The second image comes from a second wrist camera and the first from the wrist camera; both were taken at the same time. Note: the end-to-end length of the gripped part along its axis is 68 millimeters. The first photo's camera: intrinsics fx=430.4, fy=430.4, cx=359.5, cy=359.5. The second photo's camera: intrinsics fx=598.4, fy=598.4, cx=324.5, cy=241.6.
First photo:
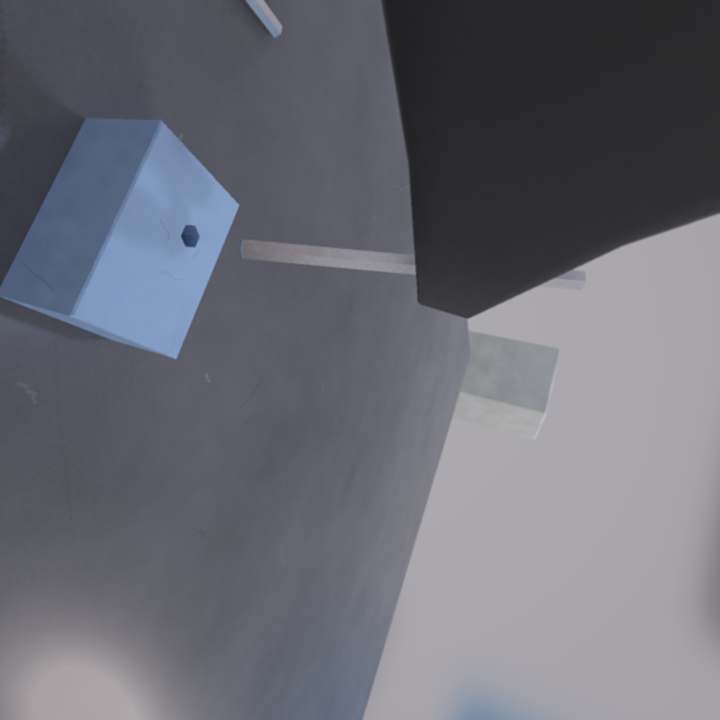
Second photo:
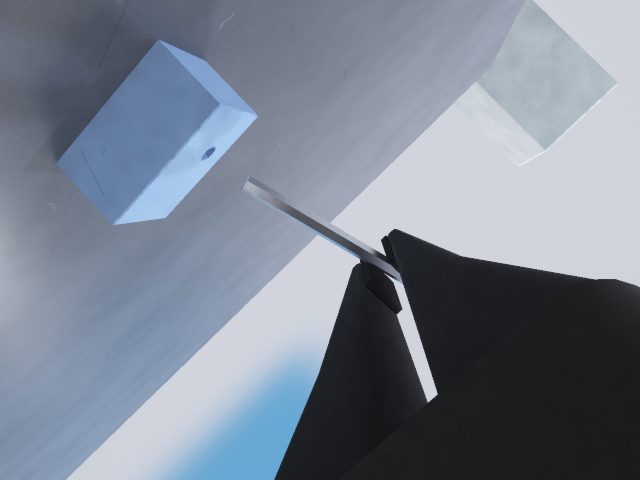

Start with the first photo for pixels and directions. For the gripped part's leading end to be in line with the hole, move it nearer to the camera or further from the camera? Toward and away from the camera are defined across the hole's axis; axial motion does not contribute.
nearer
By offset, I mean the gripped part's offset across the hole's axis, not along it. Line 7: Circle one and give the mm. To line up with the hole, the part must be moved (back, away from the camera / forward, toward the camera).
Forward, toward the camera, 3.6 mm
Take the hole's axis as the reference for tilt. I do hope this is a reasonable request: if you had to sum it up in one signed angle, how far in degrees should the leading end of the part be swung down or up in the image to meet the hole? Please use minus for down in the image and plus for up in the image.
+4°
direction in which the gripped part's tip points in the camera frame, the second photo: [-0.85, -0.49, -0.18]
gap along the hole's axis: 10.6 mm
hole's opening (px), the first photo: (190, 236)
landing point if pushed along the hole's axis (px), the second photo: (216, 152)
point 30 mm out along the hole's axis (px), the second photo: (292, 242)
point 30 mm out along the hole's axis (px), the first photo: (319, 256)
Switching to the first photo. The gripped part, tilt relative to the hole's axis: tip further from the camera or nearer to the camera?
nearer
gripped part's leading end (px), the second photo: (244, 182)
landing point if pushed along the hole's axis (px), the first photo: (203, 242)
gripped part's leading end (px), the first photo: (243, 248)
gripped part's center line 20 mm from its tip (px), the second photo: (313, 222)
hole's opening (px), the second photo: (208, 153)
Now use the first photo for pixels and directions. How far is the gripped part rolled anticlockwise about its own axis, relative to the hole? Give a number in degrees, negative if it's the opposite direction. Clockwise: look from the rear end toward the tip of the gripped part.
-2
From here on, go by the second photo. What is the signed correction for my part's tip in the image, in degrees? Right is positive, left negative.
17°
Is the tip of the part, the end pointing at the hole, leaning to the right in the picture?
No
